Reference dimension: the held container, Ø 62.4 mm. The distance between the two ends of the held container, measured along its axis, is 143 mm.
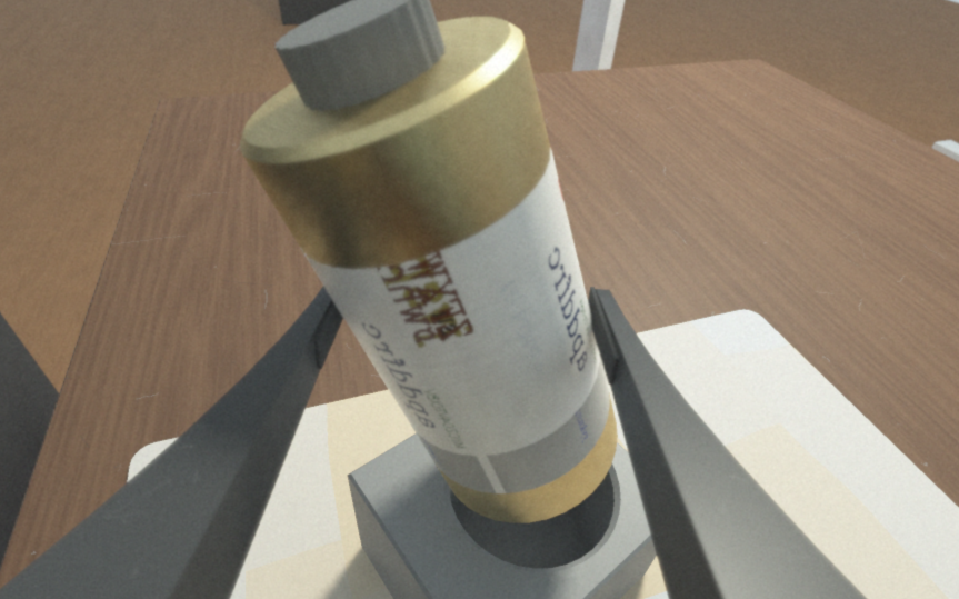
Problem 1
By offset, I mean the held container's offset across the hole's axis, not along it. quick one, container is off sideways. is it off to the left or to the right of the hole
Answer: to the left

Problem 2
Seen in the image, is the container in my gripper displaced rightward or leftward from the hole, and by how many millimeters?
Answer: Leftward, 5 mm

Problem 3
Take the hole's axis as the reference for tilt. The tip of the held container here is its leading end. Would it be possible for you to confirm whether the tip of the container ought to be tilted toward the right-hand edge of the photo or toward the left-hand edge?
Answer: It ought to be tilted toward the left-hand edge.

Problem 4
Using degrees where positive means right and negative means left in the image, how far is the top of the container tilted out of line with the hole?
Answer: -20°
